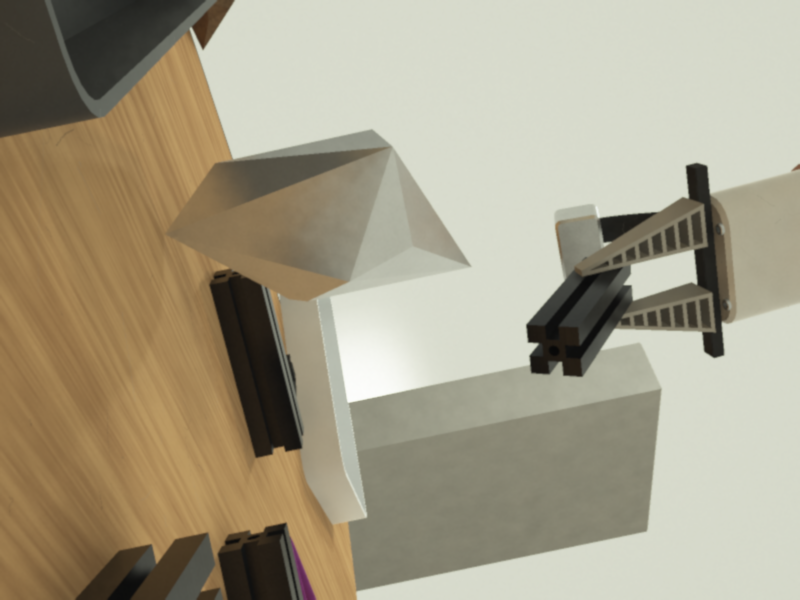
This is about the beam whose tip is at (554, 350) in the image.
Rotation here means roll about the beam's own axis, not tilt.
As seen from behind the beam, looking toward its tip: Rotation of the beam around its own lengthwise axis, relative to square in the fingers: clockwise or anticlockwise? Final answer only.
anticlockwise

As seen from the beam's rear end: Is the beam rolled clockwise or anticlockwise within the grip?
anticlockwise
